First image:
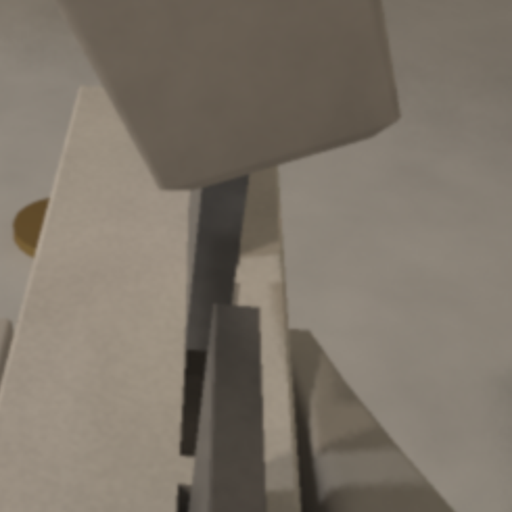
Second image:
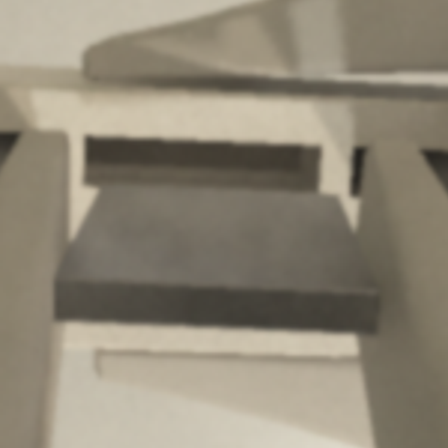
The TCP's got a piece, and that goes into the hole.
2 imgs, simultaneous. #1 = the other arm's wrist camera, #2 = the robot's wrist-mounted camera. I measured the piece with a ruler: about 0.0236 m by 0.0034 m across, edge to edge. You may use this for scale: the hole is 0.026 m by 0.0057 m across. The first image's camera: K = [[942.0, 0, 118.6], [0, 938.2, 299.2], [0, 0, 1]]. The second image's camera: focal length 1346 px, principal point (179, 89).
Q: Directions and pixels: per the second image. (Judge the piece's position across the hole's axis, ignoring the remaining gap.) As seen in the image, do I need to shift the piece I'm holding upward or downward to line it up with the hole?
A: upward
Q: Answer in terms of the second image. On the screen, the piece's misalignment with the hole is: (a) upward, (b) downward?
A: (b) downward
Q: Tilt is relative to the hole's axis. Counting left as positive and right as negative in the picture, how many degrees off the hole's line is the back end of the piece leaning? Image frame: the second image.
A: 5°
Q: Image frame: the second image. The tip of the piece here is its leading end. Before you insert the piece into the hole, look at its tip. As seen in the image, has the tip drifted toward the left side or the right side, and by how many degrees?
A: The right side, 5 degrees
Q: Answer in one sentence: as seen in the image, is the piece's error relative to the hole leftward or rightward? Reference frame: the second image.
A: Its error is rightward.
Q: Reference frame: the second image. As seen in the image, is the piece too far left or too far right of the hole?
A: Too far right
